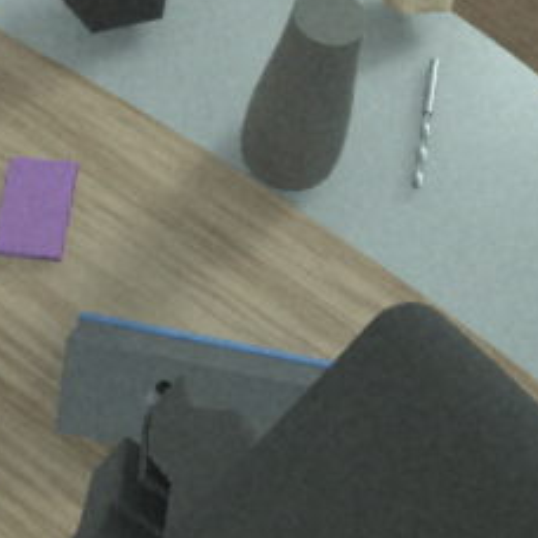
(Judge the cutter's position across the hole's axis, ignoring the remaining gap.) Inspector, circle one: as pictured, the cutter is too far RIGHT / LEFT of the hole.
Left

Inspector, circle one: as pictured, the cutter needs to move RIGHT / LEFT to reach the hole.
Right
